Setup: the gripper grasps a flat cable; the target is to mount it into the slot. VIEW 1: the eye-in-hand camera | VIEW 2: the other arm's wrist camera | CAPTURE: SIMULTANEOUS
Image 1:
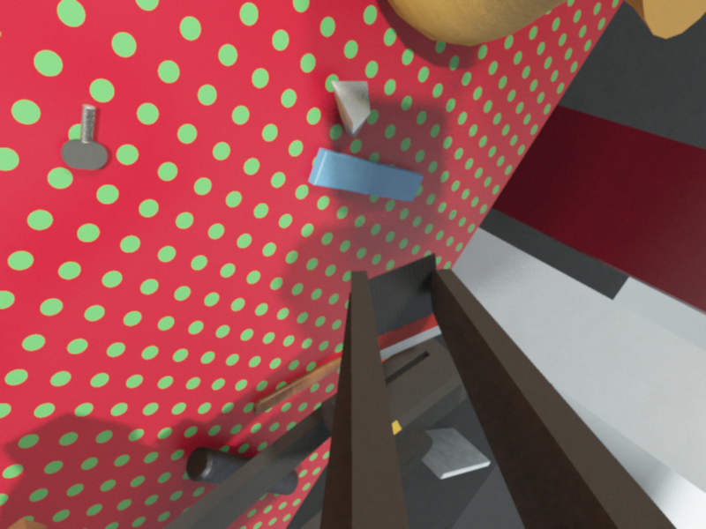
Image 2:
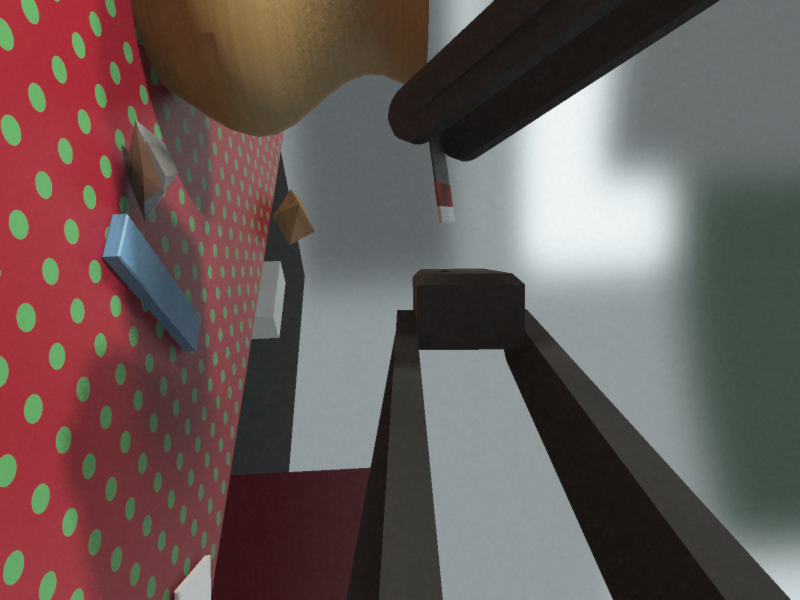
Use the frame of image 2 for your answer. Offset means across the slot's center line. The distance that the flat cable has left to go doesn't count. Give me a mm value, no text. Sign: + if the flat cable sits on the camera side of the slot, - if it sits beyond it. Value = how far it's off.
-2.4

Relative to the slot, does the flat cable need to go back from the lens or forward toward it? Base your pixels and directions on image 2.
Forward toward the lens, 2.4 mm.

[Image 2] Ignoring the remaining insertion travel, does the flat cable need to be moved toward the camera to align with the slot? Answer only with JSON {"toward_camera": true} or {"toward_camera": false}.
{"toward_camera": true}

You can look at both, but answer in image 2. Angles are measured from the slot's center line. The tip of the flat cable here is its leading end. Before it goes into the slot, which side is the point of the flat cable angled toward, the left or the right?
It's angled toward the right.

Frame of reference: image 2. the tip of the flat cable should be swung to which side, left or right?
left

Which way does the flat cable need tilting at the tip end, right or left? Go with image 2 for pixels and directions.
Left

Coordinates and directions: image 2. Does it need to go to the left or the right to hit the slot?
left

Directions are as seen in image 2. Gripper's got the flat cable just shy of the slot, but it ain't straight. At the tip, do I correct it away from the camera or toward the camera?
Toward

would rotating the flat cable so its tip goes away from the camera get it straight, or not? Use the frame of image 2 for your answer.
no

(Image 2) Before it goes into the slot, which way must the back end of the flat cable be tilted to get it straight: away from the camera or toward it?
The back end must be tilted 3° away from the camera.
